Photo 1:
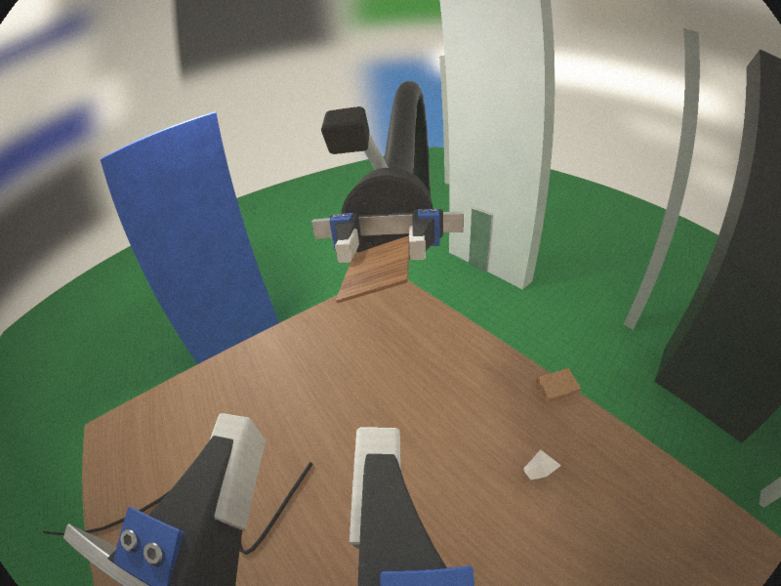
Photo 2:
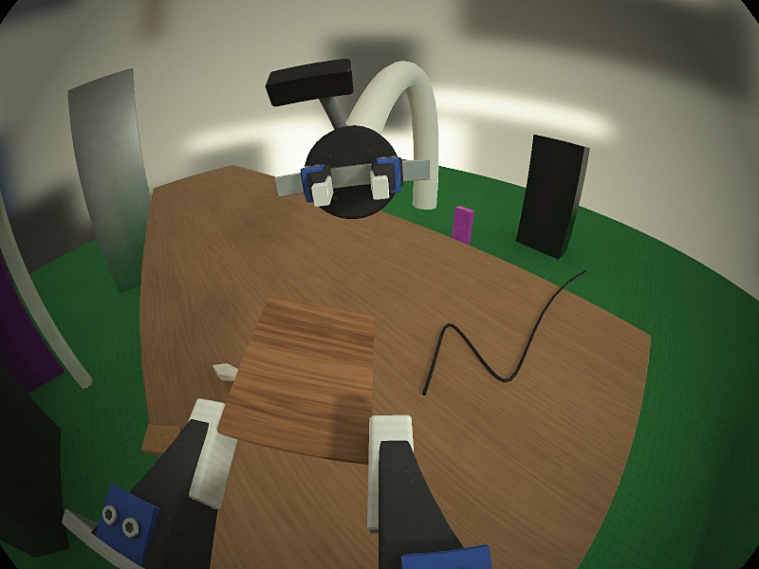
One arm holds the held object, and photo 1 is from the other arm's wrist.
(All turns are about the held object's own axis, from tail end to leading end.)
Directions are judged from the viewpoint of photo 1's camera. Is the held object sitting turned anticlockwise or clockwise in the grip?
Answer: anticlockwise
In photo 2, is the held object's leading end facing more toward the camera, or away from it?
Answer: away
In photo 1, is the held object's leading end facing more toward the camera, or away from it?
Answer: toward
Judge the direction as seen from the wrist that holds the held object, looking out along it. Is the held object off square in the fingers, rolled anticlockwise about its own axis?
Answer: no
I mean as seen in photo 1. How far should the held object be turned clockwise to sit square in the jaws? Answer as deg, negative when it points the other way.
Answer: 17
